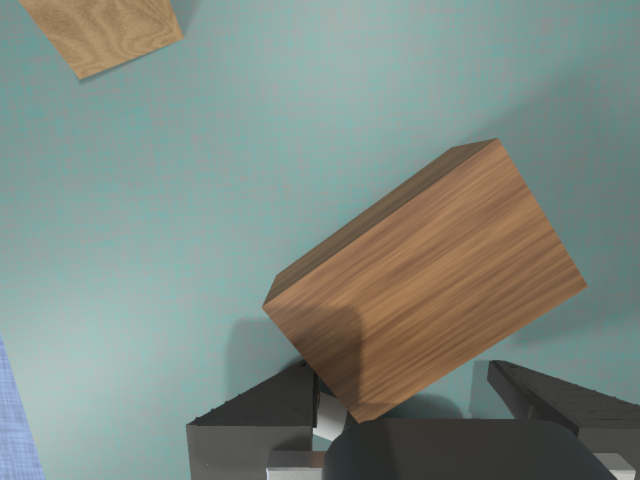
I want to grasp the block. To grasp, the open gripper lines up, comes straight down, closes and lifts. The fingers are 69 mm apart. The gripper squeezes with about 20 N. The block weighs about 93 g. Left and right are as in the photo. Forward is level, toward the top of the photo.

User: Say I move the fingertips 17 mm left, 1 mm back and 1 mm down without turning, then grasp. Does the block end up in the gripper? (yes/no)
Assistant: no
